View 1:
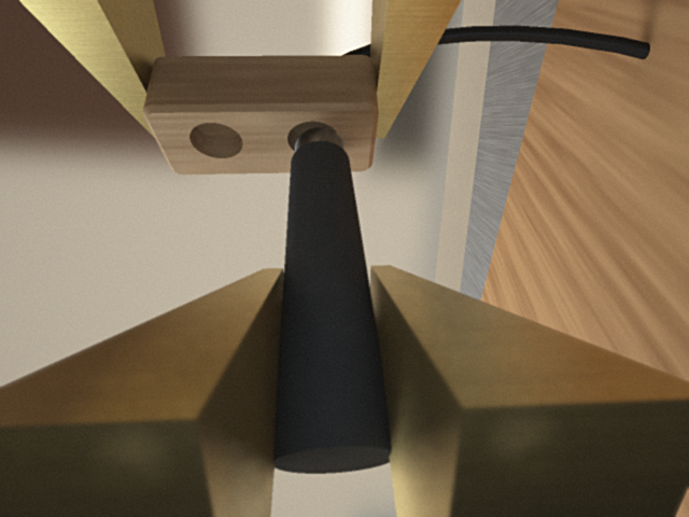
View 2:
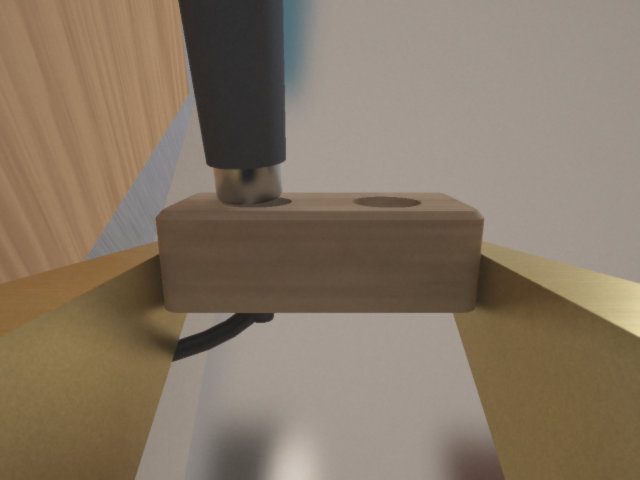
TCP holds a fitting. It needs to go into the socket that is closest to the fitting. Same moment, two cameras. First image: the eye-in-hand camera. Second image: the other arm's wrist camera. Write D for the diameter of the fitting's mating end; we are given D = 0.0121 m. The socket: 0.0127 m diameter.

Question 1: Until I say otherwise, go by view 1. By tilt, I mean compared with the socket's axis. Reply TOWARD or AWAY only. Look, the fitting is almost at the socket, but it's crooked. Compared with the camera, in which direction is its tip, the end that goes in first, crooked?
AWAY
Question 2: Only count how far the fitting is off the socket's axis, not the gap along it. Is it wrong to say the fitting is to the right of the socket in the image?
No
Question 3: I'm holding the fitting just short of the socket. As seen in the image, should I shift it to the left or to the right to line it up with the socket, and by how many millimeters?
To the left, 1.6 mm
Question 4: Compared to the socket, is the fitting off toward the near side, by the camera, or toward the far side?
Toward the far side, 1.2 mm.
